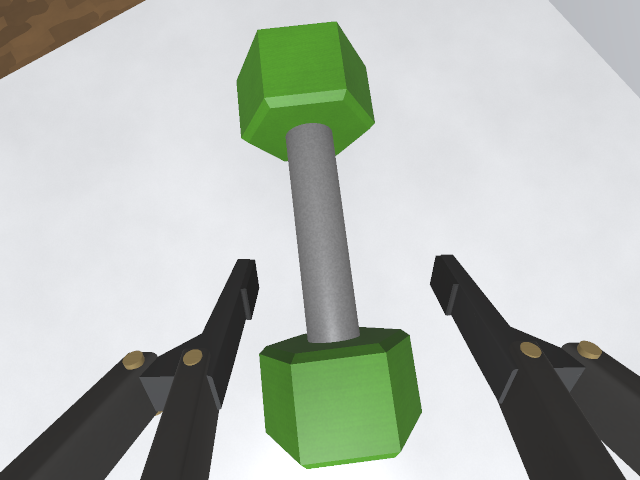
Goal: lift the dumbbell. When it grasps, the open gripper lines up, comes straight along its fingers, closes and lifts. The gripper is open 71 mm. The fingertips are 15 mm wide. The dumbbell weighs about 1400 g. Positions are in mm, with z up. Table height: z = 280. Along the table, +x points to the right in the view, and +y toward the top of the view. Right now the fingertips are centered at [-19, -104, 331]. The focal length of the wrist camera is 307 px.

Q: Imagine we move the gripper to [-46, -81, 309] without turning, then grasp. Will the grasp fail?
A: No.
